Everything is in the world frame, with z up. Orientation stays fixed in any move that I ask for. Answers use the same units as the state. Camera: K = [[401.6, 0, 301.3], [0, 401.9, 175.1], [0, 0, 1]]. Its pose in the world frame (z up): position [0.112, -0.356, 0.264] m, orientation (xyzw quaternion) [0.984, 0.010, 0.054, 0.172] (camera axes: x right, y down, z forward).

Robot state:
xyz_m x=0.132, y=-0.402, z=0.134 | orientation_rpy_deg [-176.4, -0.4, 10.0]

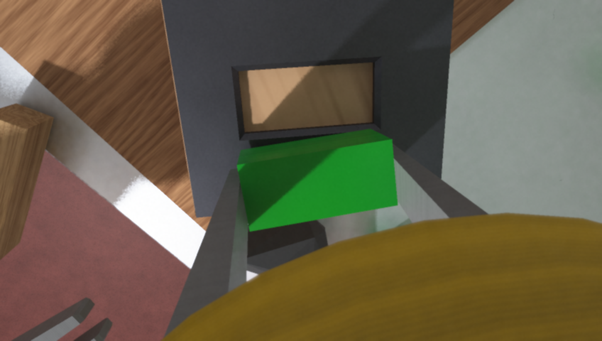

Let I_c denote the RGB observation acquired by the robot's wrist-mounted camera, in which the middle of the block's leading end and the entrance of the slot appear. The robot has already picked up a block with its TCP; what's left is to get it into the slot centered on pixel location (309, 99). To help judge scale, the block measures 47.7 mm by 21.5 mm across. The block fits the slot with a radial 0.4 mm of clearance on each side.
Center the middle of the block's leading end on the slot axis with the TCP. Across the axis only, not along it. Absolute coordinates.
x=0.131, y=-0.378, z=0.134
